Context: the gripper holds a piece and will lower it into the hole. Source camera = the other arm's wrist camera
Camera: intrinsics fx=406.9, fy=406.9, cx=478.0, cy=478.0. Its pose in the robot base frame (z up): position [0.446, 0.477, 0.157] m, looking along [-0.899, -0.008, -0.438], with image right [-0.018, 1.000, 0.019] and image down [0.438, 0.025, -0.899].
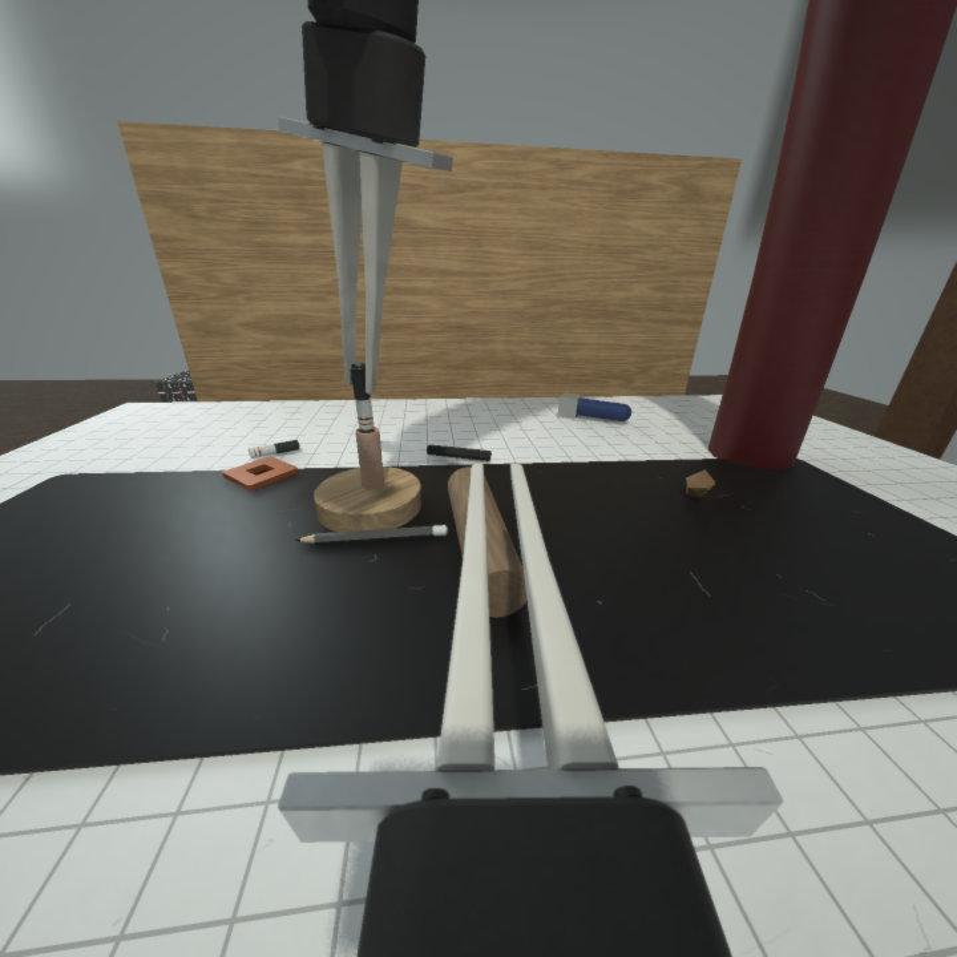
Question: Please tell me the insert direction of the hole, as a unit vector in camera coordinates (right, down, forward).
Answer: [-0.02, 0.90, 0.44]

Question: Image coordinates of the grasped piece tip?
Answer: x=366, y=426

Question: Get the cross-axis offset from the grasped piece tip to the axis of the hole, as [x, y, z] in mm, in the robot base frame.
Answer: [-0.3, 0.1, 0.0]

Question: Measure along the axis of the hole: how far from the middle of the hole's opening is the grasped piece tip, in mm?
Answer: 2.8 mm

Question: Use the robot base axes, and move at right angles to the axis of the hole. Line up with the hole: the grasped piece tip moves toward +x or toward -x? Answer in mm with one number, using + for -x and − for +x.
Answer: 0.3

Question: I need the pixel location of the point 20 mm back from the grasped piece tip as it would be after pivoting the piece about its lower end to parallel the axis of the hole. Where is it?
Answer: x=363, y=398

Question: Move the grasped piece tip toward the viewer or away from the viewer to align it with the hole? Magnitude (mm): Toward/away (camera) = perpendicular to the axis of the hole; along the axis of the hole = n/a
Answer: Can't tell exactly from this view: somewhere between 8.0 mm toward and 4.0 mm away. I'd look again from closer, or from another side.

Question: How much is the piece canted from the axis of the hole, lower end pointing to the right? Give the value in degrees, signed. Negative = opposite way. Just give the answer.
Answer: 2

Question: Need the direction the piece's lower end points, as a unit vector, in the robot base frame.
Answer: [-0.18, -0.02, -0.98]

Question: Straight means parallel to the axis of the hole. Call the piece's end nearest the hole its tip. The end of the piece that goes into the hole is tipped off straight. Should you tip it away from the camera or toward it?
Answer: toward

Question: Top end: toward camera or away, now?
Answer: toward

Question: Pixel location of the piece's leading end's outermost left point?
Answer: x=359, y=427

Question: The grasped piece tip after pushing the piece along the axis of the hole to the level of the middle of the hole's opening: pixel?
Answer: x=367, y=430

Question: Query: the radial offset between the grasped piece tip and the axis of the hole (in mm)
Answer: 0.3

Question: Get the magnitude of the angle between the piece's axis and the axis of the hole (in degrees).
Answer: 10
